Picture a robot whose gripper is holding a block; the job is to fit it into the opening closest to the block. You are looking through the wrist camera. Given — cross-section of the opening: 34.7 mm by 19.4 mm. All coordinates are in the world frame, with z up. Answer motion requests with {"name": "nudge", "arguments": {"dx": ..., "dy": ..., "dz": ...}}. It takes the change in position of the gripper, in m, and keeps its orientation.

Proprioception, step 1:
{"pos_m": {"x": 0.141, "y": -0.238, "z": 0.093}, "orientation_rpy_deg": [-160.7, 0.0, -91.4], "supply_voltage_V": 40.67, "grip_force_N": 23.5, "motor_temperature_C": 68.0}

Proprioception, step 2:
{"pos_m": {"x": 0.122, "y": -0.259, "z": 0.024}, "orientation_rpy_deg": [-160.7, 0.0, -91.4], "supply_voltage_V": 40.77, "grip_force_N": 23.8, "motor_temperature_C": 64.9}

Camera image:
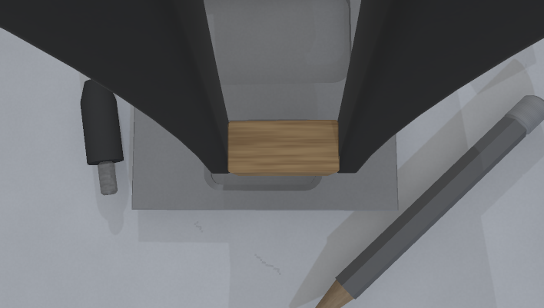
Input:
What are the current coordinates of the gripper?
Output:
{"x": 0.122, "y": -0.259, "z": 0.024}

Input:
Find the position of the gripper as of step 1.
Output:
{"x": 0.141, "y": -0.238, "z": 0.093}

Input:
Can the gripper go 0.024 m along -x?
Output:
{"name": "nudge", "arguments": {"dx": -0.024, "dy": 0.000, "dz": 0.000}}

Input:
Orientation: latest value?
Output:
[-160.7, 0.0, -91.4]
